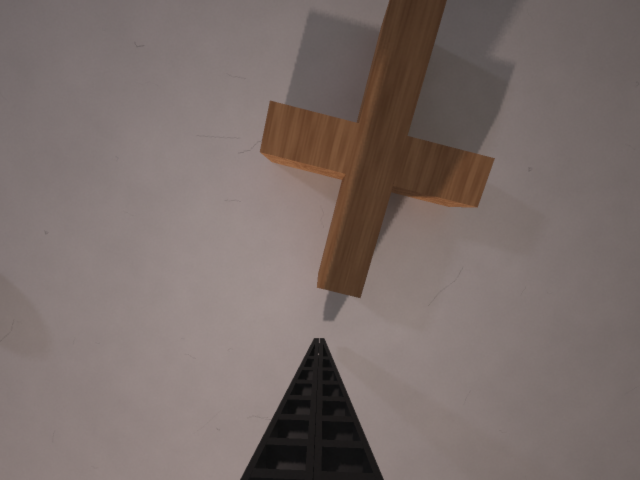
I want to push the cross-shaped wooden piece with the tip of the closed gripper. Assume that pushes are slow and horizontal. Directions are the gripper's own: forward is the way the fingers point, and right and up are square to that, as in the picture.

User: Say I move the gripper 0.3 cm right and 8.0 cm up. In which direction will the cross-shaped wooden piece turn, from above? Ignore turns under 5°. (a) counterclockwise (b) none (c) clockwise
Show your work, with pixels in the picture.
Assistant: The push goes from (319, 344) to (328, 214).
In the picture, it goes mostly up.
The center of mass is at (370, 160).
The push's line passes left of the center of mass.
Pushing up, left of the center of mass, turns it clockwise.
Answer: c
